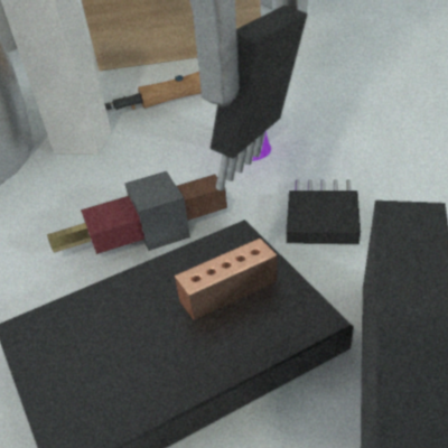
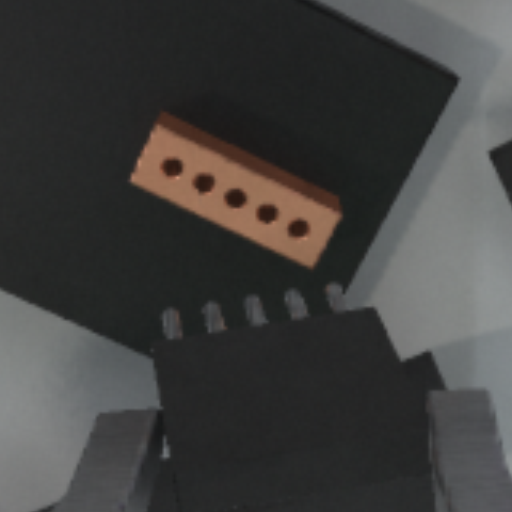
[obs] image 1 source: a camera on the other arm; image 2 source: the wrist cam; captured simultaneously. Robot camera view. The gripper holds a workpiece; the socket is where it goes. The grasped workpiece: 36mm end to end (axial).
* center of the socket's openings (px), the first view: [226, 264]
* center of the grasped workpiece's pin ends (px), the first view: [239, 170]
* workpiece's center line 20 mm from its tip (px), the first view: [255, 94]
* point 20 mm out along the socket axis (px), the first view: [220, 210]
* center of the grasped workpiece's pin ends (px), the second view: [252, 302]
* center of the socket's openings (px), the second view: [236, 199]
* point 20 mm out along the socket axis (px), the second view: [232, 234]
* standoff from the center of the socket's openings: 32.3 mm
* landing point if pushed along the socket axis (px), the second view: [254, 234]
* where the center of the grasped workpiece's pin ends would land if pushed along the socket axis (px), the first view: [246, 265]
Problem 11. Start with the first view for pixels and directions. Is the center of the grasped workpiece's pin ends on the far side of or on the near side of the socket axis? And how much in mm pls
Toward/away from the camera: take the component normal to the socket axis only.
1.1 mm to the near side
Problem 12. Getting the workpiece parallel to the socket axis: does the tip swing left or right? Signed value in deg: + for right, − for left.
15
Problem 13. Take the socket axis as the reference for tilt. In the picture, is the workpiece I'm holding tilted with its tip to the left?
Yes
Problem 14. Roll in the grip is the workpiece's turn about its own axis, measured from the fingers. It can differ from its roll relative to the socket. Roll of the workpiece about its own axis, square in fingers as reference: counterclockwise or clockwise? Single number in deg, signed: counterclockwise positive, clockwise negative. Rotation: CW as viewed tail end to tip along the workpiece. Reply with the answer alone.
-1
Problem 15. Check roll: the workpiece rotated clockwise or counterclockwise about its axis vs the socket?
counterclockwise
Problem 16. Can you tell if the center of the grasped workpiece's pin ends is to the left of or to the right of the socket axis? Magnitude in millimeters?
5.9 mm right
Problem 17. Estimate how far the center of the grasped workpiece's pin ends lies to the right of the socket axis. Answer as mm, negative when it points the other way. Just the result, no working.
5.9
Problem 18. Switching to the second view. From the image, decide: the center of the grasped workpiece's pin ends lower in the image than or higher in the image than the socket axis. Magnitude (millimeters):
5.3 mm lower
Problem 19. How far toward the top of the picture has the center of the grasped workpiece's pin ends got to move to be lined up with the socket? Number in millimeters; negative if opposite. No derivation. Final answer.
5.3
